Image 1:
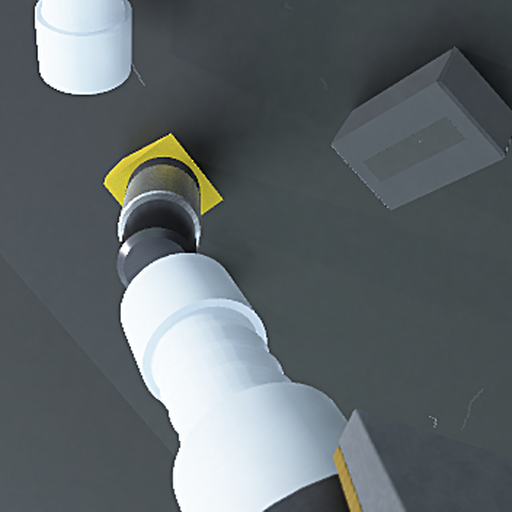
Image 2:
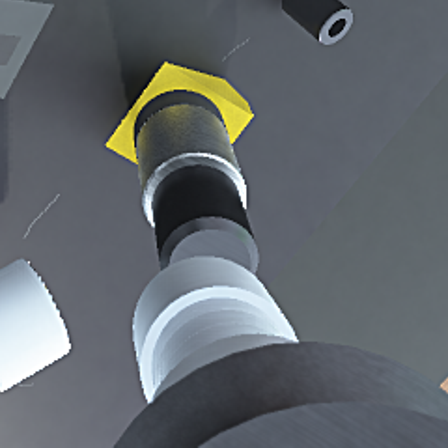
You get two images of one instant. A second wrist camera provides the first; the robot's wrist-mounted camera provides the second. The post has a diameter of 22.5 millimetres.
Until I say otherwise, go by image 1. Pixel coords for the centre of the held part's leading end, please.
[178, 304]
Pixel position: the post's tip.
[156, 268]
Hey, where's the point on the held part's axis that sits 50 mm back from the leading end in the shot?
[257, 451]
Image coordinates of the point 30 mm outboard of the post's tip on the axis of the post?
[152, 318]
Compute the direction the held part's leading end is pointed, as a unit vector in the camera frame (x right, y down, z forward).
[-0.27, -0.36, 0.89]
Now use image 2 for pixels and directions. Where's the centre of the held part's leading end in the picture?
[204, 328]
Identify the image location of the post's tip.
[210, 265]
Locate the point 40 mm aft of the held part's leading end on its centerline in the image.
[240, 414]
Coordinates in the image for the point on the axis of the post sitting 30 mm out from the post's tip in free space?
[230, 352]
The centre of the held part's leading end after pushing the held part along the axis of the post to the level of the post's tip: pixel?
[188, 247]
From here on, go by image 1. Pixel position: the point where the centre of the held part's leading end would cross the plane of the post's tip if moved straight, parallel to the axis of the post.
[178, 257]
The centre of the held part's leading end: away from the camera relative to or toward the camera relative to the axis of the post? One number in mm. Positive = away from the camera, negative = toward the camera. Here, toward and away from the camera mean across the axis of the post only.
-3
